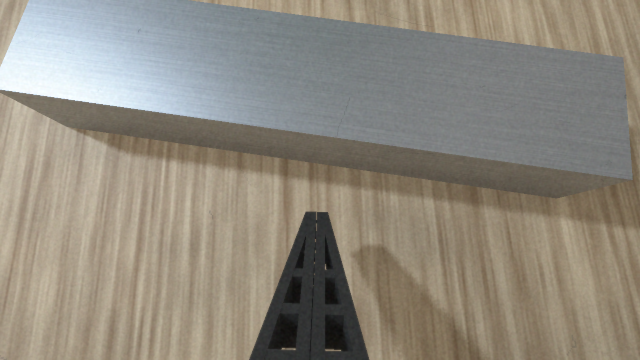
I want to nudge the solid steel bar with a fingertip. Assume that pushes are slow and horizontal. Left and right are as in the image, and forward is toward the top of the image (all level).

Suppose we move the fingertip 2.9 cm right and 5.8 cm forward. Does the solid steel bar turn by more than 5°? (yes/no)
yes
